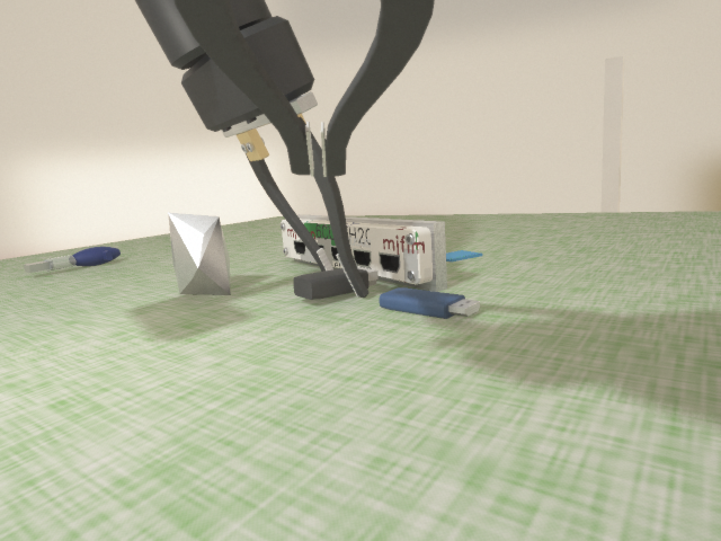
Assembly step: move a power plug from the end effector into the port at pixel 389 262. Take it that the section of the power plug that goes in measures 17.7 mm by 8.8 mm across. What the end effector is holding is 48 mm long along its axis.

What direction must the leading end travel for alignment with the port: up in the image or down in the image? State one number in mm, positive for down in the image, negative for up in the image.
-5.2

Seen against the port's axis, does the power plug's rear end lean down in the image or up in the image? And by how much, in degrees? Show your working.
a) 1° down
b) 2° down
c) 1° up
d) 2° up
Leading end at [368, 276]
30 mm back along its center line: [328, 283]
If it were straight, that would be at [327, 285]
The difference has a component of 1.7 px up in the image
At about 1.74 px/mm, that's 1.7 / 1.74 = 1.0 mm
Its rear end leans asin(1.0 / 30) = 2° that way, so its leading end points down in the image
Final answer: d

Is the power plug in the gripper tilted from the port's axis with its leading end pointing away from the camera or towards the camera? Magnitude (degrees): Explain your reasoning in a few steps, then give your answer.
Leading end at [368, 276]
30 mm back along its center line: [328, 283]
If it were straight, that would be at [327, 285]
The difference has a component of 1.7 px towards the camera
At about 0.87 px/mm, that's 1.7 / 0.87 = 2.0 mm
Its rear end leans asin(2.0 / 30) = 4° that way, so its leading end points away from the camera
Final answer: away, 4°

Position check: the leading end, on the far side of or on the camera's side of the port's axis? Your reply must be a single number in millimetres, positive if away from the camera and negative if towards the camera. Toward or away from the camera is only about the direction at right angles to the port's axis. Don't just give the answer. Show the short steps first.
Leading end at [368, 276], port at [389, 262]
Gap along the axis ≈ 8.6 mm
Pushed straight in, it lands at [380, 273]
Its miss has a component of 11.5 px away from the camera
Scale that way ≈ 0.98 px/mm
Offset = 11.5 / 0.98 = 11.7 mm
Final answer: +11.7
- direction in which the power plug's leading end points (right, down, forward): [0.78, -0.13, 0.61]
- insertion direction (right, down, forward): [0.81, -0.17, 0.56]
